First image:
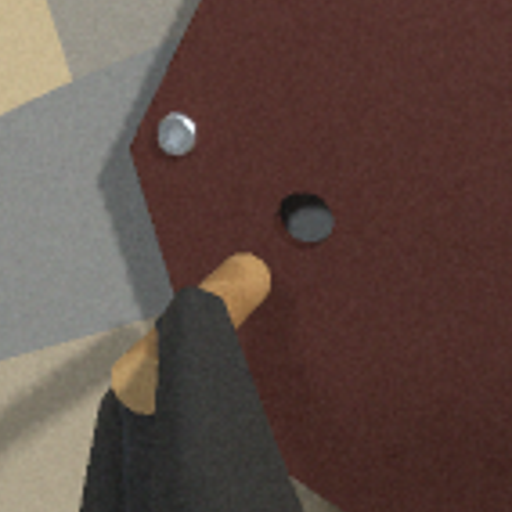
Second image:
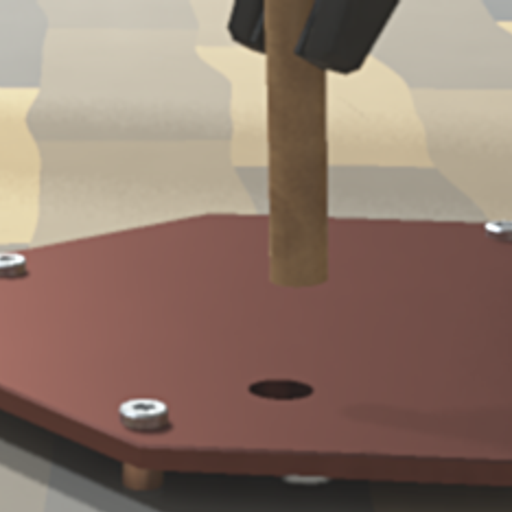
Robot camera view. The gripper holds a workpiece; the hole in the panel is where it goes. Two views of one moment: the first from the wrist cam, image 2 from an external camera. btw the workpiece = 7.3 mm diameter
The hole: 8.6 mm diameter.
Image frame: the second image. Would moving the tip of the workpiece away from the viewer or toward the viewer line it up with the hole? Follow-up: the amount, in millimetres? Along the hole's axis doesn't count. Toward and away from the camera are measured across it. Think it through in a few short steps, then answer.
The second image: tip at (299,279), hole at (281,389)
The first image: tip at (244,279), hole at (303,221)
Let g be the gap along the axis, d the offset away from the second image's camera, and s the offset to the right in the second image
s ≈ 1.7 mm
In the second image it looks 13.7 mm out along the axis: 0.95 g + 0.31 d = 13.7
In the first image it looks 10.6 mm out along the axis: 0.41 g - 0.71 d + 0.57 s = 10.6
Solving: g = 15.9 mm, d = -4.4 mm
=> 4.4 mm away

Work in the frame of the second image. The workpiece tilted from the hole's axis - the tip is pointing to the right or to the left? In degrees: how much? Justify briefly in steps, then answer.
Tip at (299,279)
30 mm back along its center line: (296,32)
If it were straight, that would be at (310,32)
The difference has a component of 14.2 px to the left
At about 8.46 px/mm, that's 14.2 / 8.46 = 1.7 mm
Its rear end leans asin(1.7 / 30) = 3° that way, so its tip points to the right
=> 3° right
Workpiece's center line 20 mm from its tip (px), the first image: (190,334)
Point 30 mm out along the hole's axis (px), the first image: (239,303)
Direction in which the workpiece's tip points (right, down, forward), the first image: [0.44, -0.42, 0.79]
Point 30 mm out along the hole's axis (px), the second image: (290,157)
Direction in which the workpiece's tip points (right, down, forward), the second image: [0.05, 0.90, 0.42]
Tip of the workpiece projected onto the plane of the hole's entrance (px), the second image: (294,400)
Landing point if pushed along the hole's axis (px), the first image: (277,238)

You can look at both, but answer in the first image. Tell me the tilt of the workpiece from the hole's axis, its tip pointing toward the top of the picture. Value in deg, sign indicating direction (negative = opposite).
-3

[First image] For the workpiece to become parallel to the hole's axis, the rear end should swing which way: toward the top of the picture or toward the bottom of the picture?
Down
